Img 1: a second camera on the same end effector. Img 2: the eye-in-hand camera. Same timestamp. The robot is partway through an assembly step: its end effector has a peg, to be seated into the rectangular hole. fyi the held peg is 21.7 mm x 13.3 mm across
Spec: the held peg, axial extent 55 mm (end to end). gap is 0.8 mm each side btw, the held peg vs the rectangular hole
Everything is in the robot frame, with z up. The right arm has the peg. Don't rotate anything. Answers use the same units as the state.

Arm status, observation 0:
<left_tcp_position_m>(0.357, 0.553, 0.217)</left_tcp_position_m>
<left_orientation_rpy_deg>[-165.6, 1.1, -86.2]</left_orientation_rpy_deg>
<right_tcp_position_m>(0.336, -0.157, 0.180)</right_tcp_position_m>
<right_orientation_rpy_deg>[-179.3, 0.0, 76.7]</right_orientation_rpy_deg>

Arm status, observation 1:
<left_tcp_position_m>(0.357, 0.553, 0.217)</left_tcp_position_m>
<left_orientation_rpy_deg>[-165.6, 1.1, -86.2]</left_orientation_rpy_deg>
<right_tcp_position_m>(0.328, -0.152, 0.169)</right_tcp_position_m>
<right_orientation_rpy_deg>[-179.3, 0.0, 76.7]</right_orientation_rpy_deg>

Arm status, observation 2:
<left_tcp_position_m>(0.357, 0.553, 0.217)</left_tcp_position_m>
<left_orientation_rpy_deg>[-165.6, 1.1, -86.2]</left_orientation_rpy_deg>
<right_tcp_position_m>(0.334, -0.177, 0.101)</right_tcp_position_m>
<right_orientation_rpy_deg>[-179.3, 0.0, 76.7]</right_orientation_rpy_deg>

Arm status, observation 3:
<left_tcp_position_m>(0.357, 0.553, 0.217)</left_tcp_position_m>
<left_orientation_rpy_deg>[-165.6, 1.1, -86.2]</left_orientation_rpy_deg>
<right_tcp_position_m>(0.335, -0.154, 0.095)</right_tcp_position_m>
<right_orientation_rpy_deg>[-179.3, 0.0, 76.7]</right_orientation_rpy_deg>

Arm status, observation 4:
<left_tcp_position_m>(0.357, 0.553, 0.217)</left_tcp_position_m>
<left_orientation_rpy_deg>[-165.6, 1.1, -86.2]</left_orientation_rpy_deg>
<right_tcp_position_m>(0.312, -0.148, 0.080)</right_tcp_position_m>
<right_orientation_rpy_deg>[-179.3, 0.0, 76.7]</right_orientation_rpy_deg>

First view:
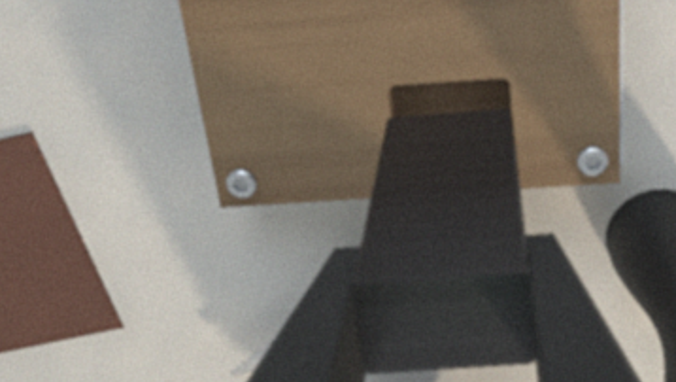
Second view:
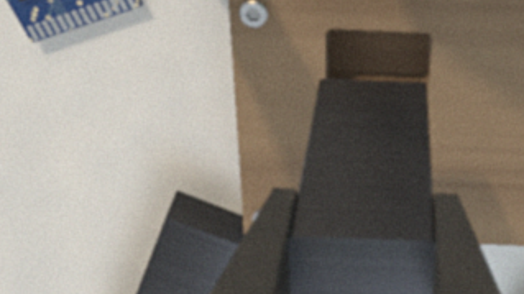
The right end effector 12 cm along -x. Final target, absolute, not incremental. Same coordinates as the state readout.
(0.192, -0.148, 0.080)
